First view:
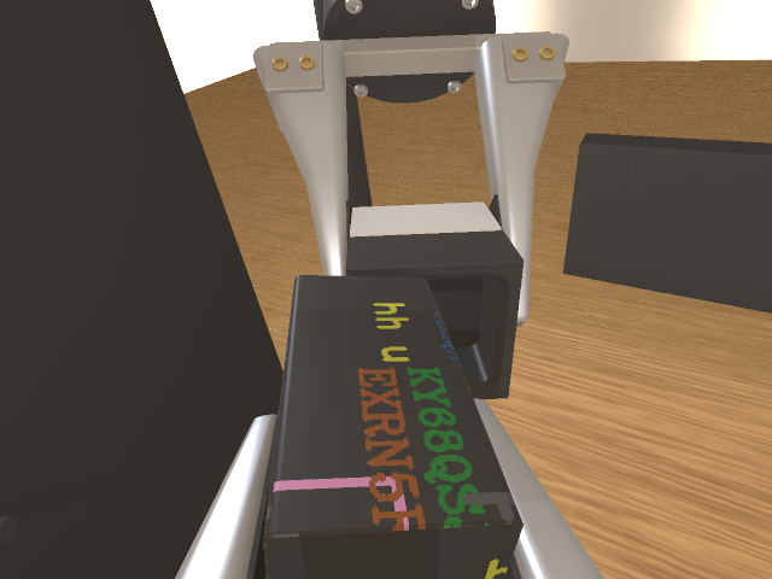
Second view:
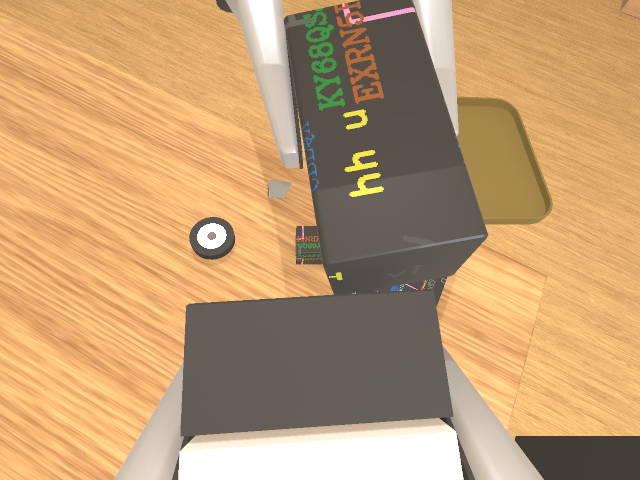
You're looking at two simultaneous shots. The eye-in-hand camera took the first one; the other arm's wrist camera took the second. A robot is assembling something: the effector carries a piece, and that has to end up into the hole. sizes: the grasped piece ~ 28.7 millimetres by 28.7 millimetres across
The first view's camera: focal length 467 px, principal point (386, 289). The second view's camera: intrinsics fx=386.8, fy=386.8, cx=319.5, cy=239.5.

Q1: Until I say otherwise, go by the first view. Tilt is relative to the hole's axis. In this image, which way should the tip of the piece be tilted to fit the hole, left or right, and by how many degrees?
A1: Right, 5 degrees
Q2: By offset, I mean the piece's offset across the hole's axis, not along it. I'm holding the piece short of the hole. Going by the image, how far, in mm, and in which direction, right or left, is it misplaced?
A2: 17.7 mm, left
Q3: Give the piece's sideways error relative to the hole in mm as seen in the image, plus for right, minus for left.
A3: -17.7 mm
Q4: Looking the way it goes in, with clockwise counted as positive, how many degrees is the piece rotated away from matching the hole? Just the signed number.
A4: +7
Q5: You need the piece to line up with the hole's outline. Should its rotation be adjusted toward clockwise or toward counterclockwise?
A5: It should be adjusted toward counterclockwise.
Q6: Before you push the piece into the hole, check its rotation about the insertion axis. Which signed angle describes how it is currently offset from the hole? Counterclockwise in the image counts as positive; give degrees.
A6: -7°
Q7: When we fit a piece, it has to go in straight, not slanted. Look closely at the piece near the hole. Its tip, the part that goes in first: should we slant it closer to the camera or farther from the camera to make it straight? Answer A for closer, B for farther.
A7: B
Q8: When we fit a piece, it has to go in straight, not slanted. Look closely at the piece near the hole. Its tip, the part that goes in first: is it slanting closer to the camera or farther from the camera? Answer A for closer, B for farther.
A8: A
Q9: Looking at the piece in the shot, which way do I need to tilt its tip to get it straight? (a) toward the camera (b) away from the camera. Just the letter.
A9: b
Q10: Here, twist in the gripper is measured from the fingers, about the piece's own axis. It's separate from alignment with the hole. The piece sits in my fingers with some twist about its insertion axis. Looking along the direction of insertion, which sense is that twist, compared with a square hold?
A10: Clockwise
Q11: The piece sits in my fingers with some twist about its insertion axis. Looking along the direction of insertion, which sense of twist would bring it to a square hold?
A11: Counterclockwise
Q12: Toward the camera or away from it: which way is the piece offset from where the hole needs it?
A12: Toward
